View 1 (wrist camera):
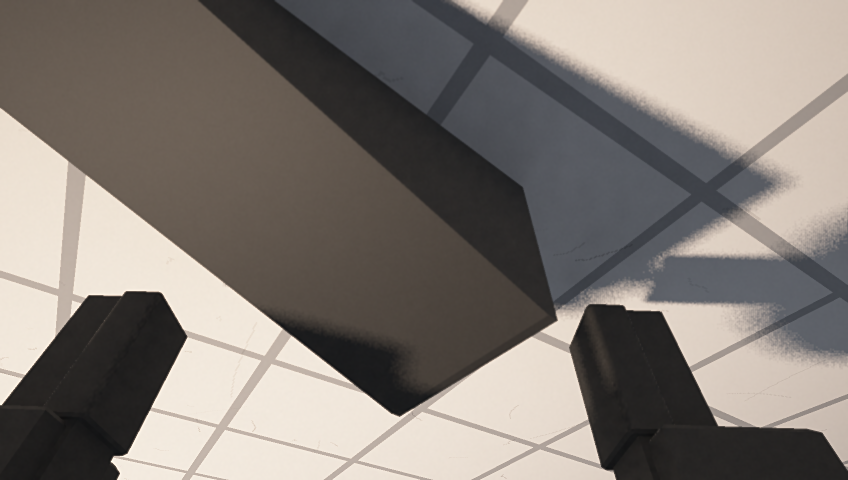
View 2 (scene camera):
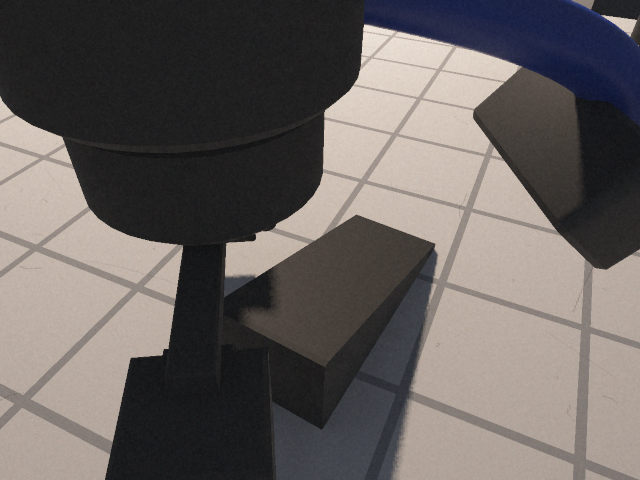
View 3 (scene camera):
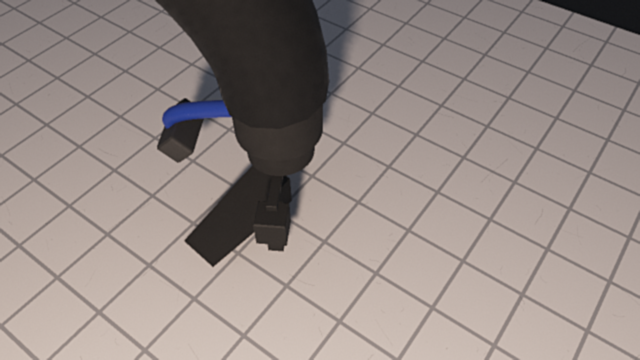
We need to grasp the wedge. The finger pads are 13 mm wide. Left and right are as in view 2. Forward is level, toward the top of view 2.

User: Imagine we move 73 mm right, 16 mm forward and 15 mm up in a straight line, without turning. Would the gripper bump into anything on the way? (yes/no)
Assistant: no
